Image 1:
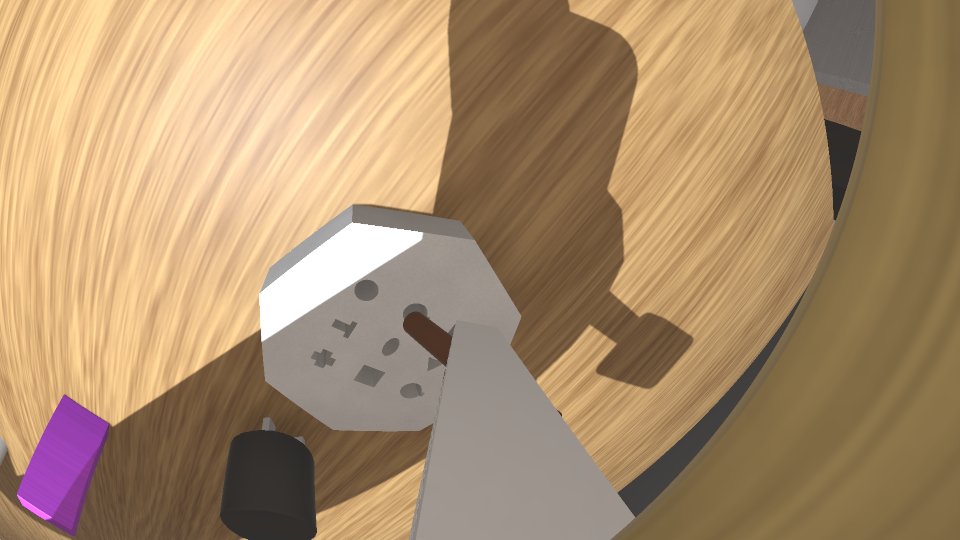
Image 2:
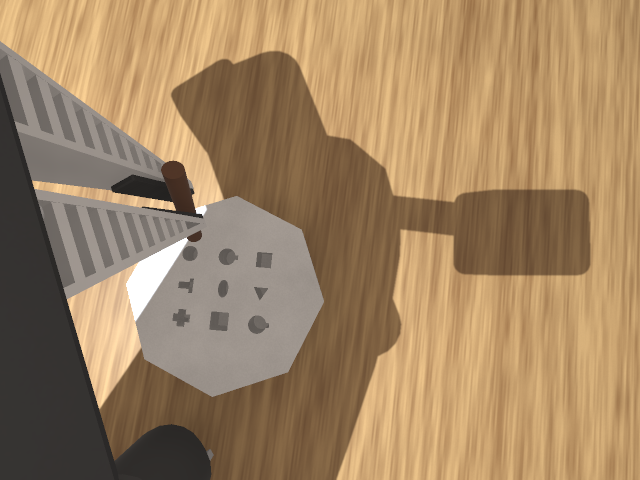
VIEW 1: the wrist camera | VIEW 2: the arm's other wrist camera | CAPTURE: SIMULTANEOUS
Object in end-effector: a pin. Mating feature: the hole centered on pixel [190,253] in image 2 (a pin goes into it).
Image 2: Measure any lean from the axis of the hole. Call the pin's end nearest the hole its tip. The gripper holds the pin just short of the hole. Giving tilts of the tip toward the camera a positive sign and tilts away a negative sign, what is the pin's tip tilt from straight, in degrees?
-10°
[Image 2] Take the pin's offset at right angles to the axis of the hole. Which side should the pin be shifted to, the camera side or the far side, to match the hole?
The far side, 9 mm.
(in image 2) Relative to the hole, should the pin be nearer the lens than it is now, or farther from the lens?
Farther
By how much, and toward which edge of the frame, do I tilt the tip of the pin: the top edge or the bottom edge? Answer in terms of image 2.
19° toward the top edge
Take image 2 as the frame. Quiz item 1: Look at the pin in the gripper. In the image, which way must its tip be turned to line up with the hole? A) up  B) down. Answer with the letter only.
A
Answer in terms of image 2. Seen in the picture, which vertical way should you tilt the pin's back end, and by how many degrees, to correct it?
Down, 19°
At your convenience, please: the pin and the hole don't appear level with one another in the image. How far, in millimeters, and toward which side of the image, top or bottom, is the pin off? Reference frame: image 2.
Toward the top, 10 mm
